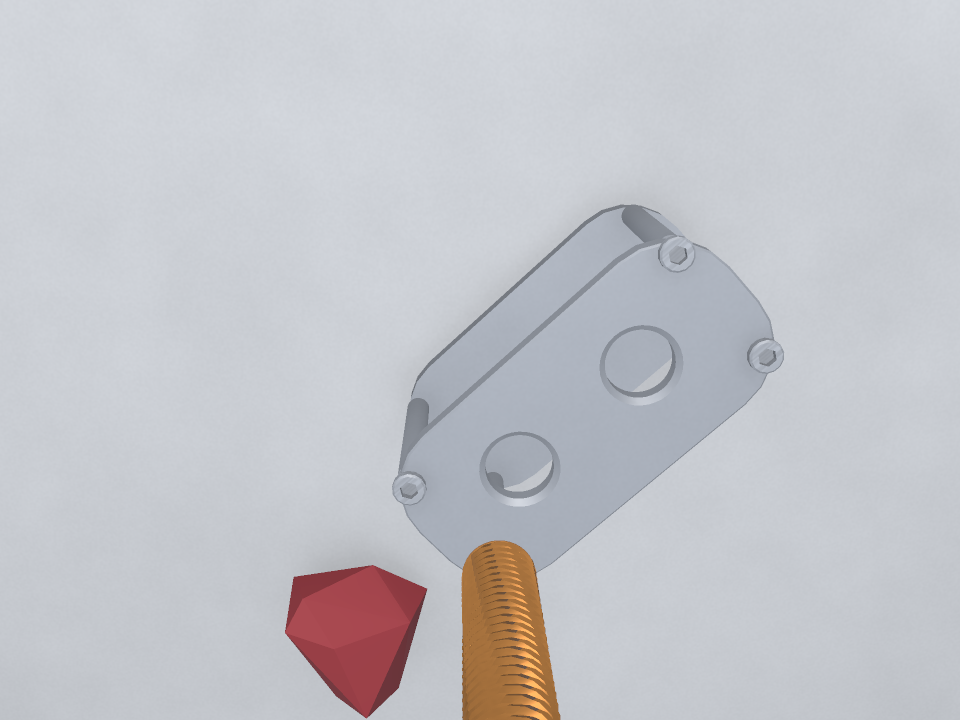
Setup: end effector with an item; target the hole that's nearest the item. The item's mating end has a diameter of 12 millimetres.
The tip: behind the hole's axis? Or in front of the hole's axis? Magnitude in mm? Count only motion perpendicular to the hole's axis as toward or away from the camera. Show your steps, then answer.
Tip at (498, 572), hole at (519, 469)
Gap along the axis ≈ 30.9 mm
Pushed straight in, it lands at (492, 490)
Its miss has a component of 18.0 px away from the viewer
Scale that way ≈ 4.86 px/mm
Offset = 18.0 / 4.86 = 3.7 mm
Answer: 3.7 mm behind
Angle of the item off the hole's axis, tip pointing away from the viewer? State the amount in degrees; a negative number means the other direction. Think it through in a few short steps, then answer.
If it were straight, the item would be seen about 30° from end-on
It's seen about 26° from end-on
Its back end leans 30 - 26 = 4° toward the viewer, so its tip points away from the viewer
Answer: +4
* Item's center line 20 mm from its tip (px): (504, 637)
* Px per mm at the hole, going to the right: 5.3
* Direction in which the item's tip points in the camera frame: [-0.02, -0.25, 0.97]
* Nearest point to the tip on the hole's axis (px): (532, 548)
